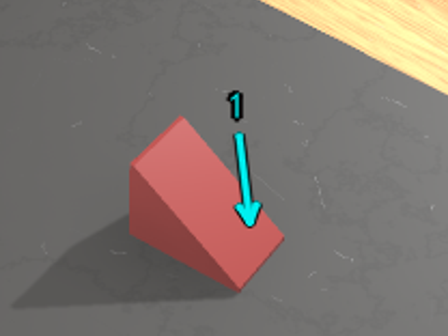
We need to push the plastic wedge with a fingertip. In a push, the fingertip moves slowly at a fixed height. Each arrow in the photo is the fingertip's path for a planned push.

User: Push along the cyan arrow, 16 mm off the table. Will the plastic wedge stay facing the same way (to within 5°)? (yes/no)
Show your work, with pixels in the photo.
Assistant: The push goes from [239, 135] to [249, 222].
In the photo, it goes mostly down.
The center of mass is at [192, 206].
The push's line passes right of the center of mass.
Pushing down, right of the center of mass, turns it clockwise.
Answer: no
